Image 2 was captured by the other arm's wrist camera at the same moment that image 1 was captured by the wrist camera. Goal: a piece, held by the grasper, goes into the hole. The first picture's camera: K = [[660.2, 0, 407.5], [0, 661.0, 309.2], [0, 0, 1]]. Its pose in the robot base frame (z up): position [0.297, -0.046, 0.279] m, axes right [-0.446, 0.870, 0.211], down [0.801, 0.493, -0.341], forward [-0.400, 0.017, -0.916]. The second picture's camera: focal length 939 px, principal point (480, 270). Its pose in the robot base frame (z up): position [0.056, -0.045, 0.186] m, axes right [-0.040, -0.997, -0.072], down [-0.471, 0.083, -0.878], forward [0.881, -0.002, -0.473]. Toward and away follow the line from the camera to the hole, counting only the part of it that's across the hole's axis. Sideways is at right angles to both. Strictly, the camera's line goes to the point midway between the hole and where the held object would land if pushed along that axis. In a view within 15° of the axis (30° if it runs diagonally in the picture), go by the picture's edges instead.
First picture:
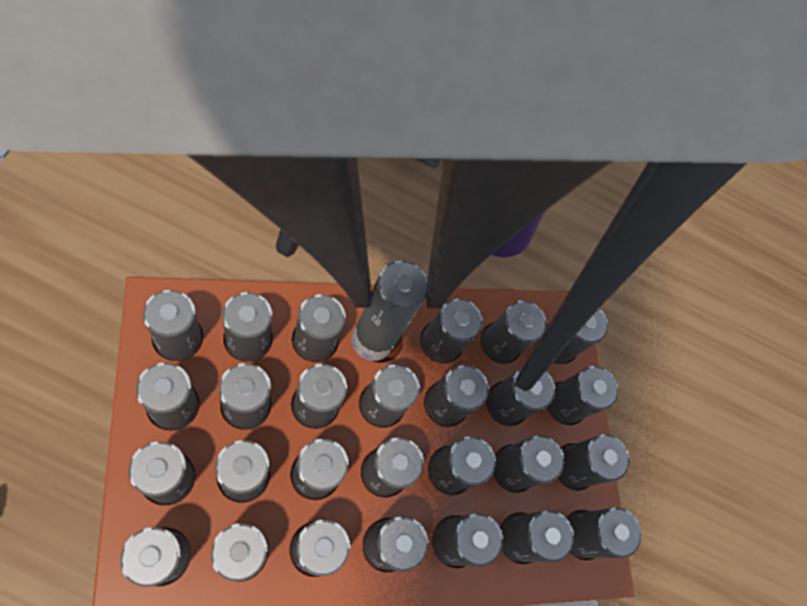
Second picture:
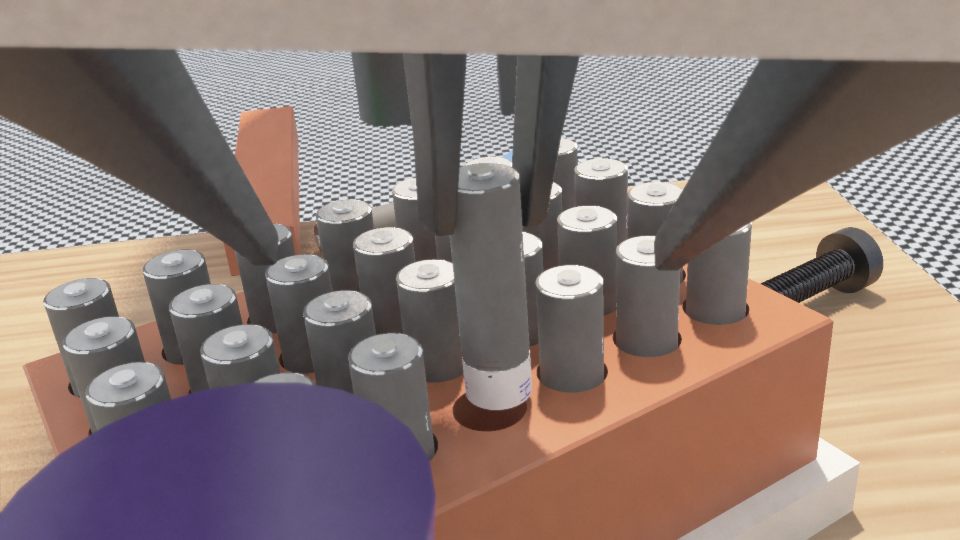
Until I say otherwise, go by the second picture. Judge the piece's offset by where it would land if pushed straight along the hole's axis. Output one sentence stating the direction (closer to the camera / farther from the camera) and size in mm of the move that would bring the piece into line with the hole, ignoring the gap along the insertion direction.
Move it 2.3 mm closer to the camera.
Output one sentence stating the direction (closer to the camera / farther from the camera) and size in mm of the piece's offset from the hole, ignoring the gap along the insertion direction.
The piece is 2.3 mm farther from the camera.
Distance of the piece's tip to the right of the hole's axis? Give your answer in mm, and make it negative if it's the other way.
2.3
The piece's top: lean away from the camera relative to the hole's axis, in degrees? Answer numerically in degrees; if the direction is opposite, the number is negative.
0
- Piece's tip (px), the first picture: (372, 340)
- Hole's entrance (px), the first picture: (380, 340)
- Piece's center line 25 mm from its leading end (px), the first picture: (386, 315)
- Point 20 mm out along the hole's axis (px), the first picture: (391, 321)
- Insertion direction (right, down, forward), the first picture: [-0.21, 0.34, 0.92]
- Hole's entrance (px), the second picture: (489, 407)
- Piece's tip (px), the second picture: (498, 390)
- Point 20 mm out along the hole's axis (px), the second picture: (483, 328)
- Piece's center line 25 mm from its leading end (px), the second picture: (490, 290)
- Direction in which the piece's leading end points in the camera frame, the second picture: [0.08, 0.87, 0.48]
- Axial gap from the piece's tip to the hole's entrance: 2.6 mm
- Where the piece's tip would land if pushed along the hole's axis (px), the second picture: (499, 400)
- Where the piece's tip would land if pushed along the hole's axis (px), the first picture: (371, 342)
